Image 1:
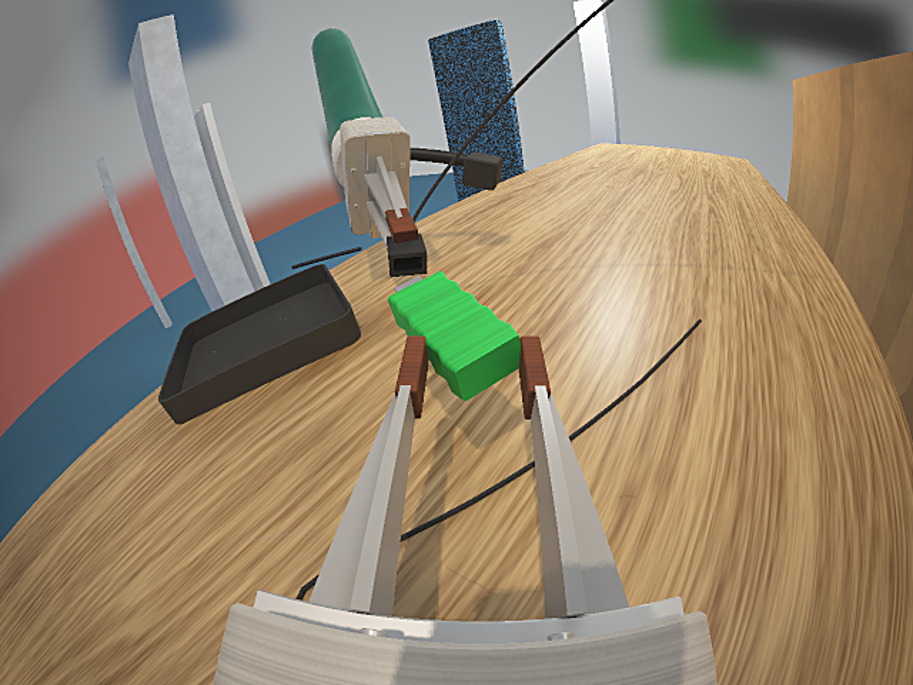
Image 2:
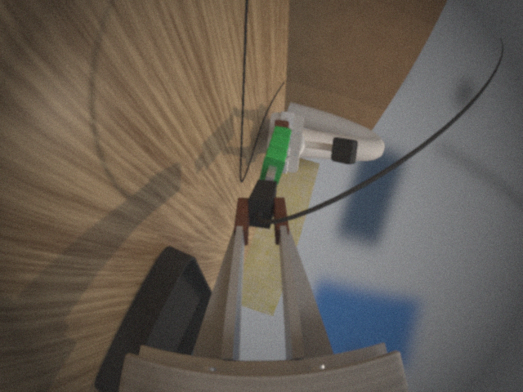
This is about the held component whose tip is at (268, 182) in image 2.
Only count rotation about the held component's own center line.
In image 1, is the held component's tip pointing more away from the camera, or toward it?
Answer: Away
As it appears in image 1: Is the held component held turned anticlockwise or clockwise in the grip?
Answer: Anticlockwise
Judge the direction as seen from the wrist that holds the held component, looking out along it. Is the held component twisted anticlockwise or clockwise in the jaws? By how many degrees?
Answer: Anticlockwise, 11 degrees
